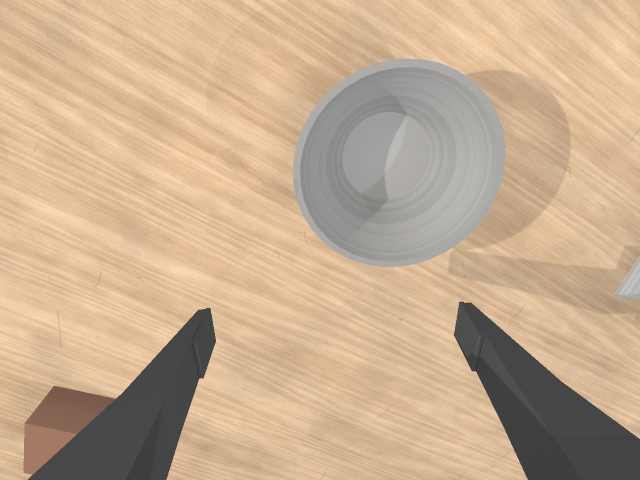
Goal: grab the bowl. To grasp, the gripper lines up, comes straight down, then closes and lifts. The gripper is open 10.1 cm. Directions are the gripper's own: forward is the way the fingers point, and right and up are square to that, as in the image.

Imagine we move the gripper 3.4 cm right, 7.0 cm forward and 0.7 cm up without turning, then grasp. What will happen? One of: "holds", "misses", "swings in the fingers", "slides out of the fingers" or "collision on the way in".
slides out of the fingers

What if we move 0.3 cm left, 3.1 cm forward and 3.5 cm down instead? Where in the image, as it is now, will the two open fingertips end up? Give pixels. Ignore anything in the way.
[230, 340] and [421, 335]

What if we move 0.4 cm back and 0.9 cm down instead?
[214, 349] and [456, 342]
